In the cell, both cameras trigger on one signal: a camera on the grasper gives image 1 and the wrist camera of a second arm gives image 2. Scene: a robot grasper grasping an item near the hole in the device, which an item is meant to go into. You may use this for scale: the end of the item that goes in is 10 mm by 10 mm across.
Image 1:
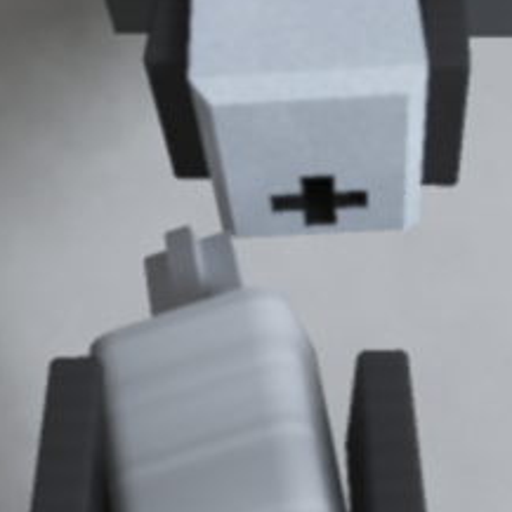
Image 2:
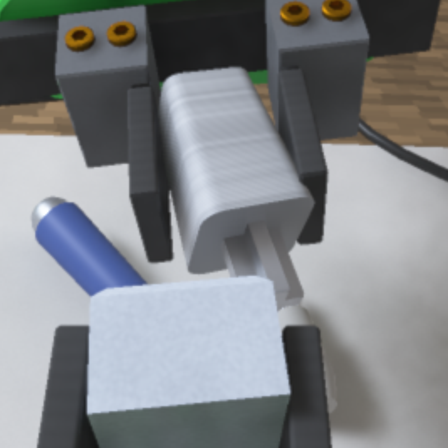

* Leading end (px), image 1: [190, 249]
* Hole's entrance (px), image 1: [319, 201]
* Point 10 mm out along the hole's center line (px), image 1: [323, 284]
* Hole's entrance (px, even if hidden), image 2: [184, 342]
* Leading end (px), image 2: [274, 306]
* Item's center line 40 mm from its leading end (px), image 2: [204, 111]
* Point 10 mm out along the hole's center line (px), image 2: [180, 280]
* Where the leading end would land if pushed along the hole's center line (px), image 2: [279, 335]
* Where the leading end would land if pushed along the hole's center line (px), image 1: [191, 211]
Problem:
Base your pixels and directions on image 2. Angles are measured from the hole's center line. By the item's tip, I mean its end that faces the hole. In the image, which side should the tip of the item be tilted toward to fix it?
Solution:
Left
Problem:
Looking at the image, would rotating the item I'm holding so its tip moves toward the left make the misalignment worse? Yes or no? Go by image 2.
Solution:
No
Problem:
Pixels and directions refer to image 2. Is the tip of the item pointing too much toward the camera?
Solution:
No
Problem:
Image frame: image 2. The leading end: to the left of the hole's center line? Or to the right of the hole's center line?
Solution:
Right
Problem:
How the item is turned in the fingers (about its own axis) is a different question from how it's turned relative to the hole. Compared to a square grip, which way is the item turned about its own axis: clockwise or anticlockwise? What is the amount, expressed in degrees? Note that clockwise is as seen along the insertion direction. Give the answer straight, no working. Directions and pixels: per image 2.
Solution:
Anticlockwise, 14°
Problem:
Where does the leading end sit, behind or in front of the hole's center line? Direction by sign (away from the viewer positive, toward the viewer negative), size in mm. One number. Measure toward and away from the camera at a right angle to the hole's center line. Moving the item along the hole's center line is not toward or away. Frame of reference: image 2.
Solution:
1.7
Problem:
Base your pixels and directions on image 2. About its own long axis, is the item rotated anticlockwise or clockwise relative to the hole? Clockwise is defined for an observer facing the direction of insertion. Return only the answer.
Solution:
Anticlockwise
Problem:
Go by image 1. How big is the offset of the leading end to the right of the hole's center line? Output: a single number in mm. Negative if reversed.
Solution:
-14.4
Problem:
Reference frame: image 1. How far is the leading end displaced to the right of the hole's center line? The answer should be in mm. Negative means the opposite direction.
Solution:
-14.4
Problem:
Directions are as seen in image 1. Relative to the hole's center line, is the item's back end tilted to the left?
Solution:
No
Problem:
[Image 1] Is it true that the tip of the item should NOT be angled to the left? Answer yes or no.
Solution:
yes
